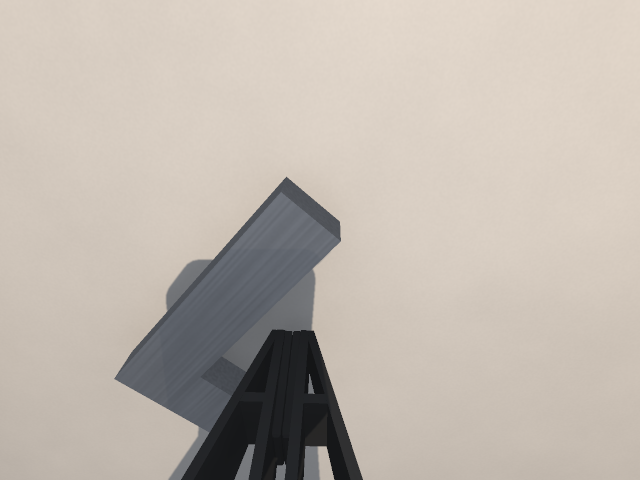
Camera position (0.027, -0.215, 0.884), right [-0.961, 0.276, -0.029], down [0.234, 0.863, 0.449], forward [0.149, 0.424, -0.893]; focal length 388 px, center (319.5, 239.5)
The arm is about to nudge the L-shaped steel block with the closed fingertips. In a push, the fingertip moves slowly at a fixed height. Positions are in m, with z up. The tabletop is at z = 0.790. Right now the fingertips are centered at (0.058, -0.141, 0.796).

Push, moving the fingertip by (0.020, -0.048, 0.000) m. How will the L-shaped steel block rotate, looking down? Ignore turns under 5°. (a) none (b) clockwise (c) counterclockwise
c

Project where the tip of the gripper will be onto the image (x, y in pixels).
(160, 216)
